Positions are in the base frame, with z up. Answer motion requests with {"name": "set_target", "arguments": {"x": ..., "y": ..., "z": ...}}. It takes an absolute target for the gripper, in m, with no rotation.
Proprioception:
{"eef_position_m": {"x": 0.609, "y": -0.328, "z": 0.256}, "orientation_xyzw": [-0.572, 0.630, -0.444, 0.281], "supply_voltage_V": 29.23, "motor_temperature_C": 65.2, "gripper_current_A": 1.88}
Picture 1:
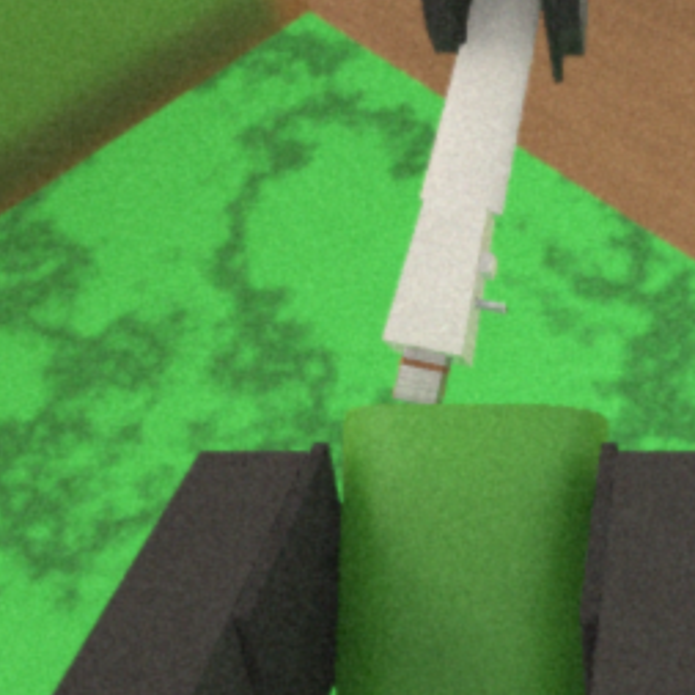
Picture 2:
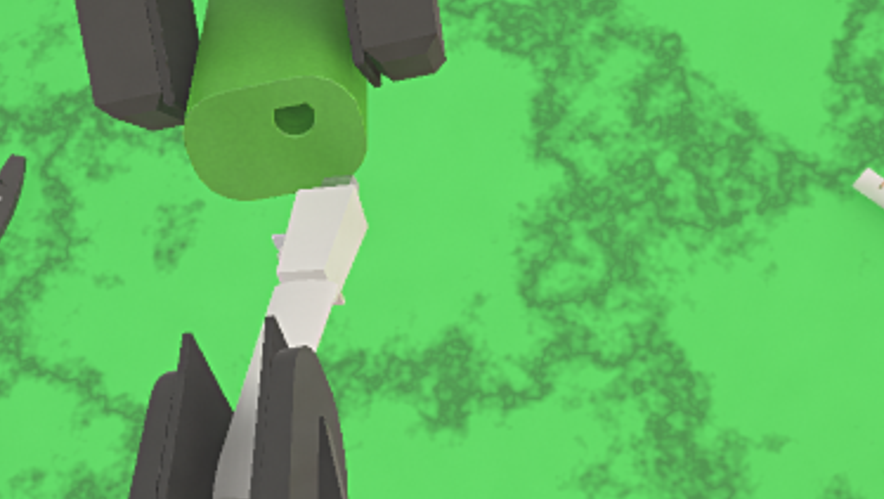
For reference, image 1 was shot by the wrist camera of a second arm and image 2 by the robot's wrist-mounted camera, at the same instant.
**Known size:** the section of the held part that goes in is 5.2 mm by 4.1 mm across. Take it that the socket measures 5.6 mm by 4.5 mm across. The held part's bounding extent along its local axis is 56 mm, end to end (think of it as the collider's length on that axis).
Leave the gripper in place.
{"name": "set_target", "arguments": {"x": 0.609, "y": -0.328, "z": 0.256}}
